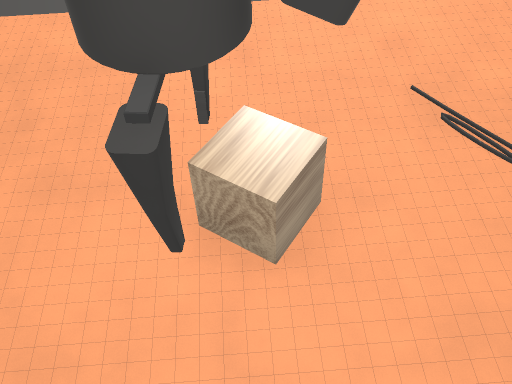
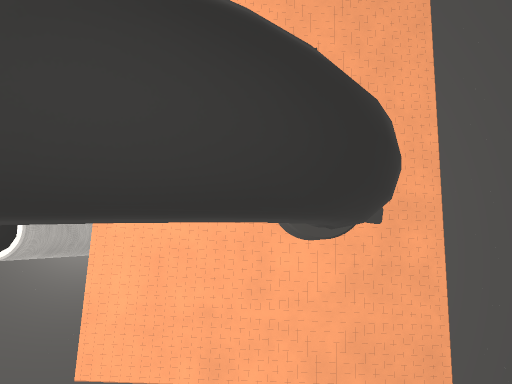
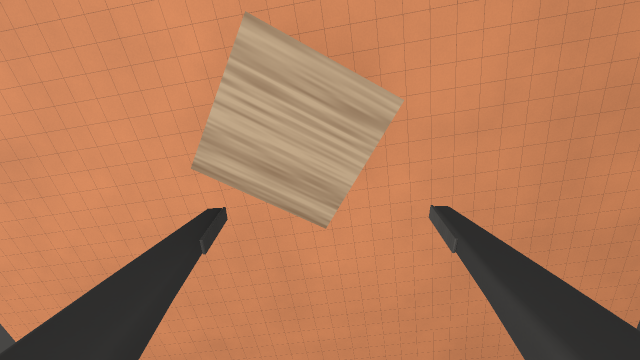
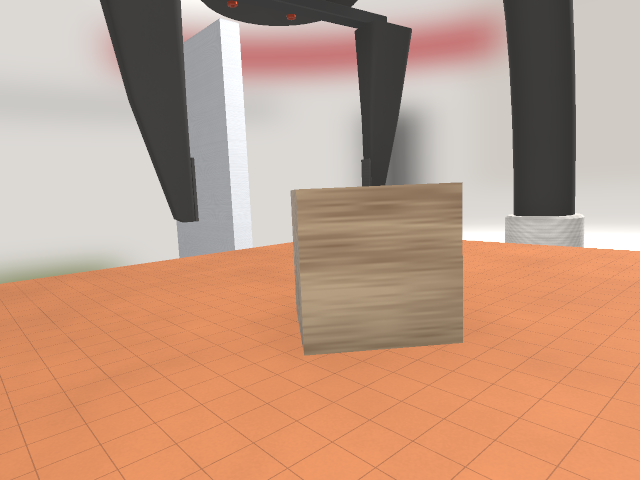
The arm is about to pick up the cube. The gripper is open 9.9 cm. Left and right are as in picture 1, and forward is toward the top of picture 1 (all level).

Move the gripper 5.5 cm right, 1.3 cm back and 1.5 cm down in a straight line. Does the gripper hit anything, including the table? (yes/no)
yes
